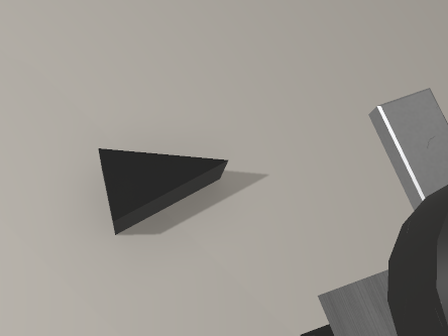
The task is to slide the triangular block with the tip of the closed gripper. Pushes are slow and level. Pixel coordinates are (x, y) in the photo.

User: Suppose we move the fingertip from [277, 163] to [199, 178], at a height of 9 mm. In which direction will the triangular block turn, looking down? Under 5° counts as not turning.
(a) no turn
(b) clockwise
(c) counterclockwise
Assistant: a
